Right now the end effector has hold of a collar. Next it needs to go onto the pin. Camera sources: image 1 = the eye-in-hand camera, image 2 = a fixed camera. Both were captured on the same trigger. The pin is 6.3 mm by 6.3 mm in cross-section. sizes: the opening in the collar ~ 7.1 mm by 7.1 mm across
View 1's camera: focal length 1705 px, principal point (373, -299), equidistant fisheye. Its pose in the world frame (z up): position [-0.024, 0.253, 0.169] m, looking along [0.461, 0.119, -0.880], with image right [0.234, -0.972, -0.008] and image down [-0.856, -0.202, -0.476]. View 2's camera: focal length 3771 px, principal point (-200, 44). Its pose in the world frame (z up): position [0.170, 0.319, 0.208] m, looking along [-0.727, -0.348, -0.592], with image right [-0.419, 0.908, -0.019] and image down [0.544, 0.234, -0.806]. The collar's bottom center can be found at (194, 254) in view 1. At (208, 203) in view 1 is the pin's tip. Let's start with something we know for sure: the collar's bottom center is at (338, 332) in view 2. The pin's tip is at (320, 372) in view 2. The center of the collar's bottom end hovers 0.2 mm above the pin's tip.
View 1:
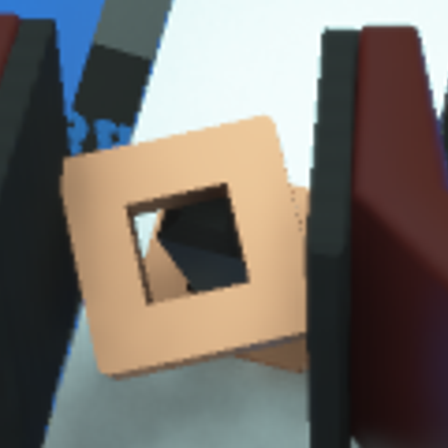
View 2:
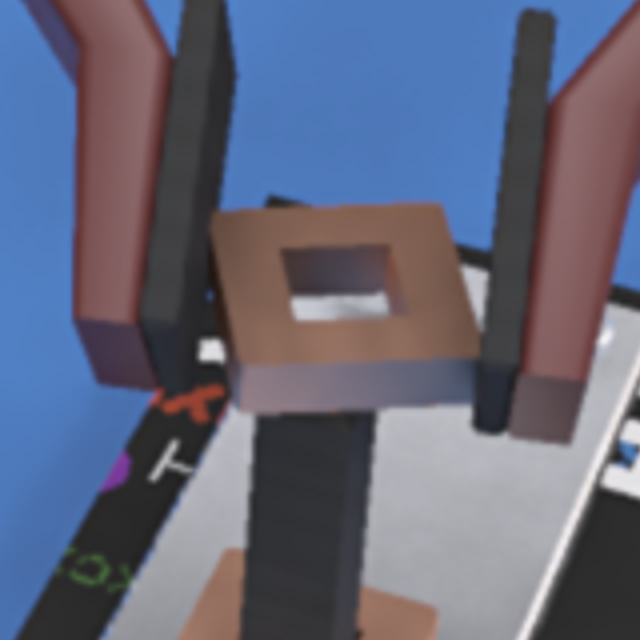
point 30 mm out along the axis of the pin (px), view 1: (152, 89)
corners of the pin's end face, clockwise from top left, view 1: (191, 175), (236, 186), (224, 231), (179, 219)
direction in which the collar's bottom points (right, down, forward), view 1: [0.02, 0.47, 0.88]
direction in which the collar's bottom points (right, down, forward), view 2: [0.01, 0.81, 0.59]
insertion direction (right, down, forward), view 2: [0.02, 0.81, 0.59]
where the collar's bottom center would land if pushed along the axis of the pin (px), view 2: (338, 335)
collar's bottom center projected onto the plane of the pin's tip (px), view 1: (194, 254)

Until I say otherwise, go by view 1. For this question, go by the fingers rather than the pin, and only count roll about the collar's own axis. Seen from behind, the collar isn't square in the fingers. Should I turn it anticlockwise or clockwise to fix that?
clockwise

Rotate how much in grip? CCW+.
-15°

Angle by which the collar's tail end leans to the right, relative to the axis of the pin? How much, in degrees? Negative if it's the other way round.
0

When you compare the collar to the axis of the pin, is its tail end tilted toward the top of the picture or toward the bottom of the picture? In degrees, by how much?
0 degrees

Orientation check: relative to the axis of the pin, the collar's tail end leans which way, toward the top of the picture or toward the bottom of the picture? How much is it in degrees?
0 degrees

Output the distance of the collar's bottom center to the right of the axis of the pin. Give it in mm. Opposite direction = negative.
-0.8

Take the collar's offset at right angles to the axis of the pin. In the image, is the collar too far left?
Yes

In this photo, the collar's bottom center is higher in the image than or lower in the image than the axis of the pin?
lower

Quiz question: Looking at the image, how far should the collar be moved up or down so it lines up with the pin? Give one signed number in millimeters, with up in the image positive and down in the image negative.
+3.7 mm

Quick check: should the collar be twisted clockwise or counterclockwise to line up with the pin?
clockwise

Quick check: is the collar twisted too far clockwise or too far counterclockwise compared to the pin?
counterclockwise
